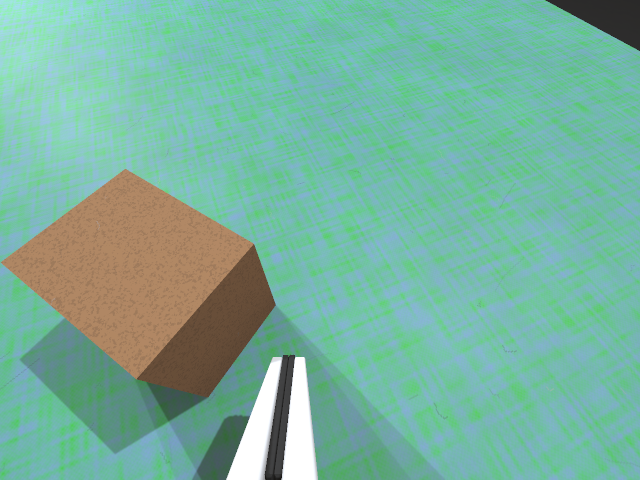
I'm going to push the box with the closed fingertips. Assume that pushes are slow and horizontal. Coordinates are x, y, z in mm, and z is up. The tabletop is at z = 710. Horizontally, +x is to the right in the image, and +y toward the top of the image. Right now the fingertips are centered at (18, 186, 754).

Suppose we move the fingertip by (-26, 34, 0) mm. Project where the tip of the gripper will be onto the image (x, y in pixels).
(230, 278)

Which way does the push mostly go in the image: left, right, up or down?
up

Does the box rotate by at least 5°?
Yes.
